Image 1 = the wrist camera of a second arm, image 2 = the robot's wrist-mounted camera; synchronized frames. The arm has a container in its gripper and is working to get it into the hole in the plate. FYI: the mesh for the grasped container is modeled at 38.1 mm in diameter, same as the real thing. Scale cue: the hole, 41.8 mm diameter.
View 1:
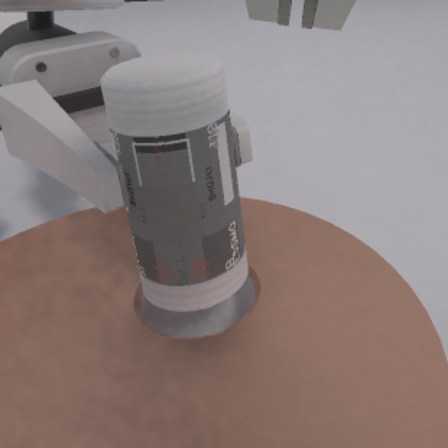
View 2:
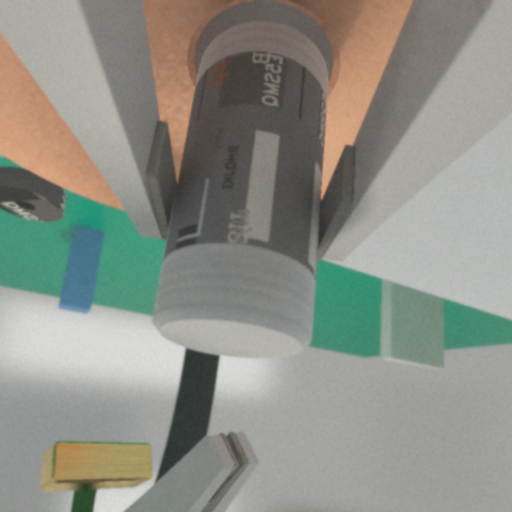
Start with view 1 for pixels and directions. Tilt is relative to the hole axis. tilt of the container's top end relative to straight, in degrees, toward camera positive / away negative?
-3°
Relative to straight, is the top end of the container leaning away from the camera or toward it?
It leans 3 degrees away from the camera.
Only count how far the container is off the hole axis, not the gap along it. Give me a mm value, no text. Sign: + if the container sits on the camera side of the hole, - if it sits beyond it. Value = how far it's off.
-1.4
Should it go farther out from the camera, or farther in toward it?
Farther in toward the camera, 1.4 mm.
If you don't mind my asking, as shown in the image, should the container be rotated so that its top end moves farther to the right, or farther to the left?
Its top end should move 3° farther to the right.
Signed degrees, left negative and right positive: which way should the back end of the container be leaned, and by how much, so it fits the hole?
+3°
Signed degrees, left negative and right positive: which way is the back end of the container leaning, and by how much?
-3°
